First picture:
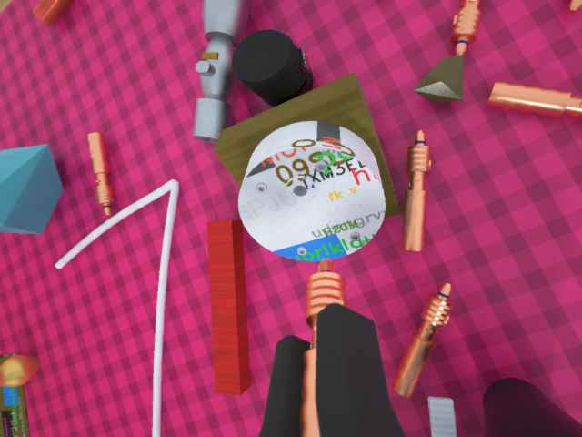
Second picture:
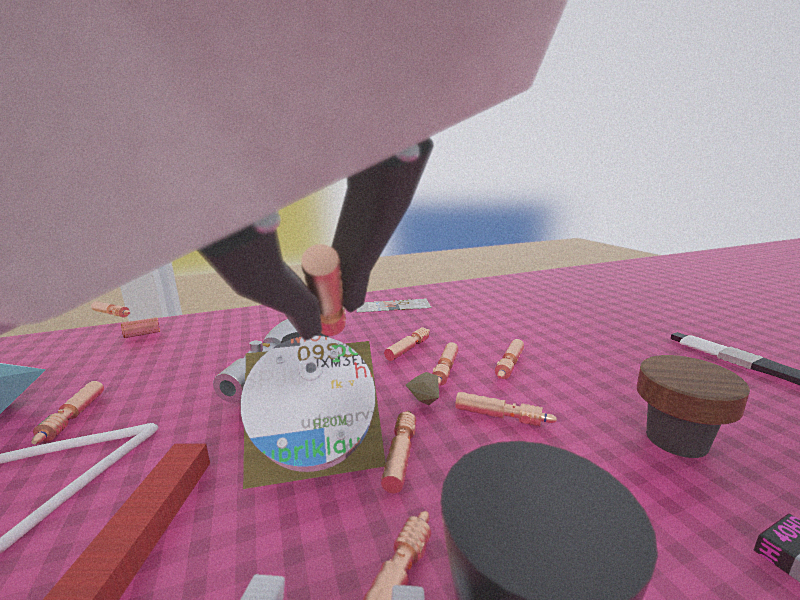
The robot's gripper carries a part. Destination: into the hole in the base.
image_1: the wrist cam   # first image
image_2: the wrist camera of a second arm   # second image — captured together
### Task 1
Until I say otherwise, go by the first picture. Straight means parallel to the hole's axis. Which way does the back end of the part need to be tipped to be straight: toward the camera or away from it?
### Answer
The back end needs to be tipped toward the camera.
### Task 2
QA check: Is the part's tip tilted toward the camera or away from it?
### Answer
The tip is tilted 5° toward the camera.
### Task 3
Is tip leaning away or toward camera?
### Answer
toward
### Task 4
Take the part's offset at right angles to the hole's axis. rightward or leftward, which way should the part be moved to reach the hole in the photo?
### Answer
leftward
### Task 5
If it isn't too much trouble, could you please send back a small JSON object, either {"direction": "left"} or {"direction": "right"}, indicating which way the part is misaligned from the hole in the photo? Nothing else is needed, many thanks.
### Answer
{"direction": "right"}
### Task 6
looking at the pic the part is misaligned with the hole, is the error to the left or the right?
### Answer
to the right
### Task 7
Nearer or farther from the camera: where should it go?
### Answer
farther
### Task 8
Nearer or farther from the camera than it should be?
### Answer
nearer
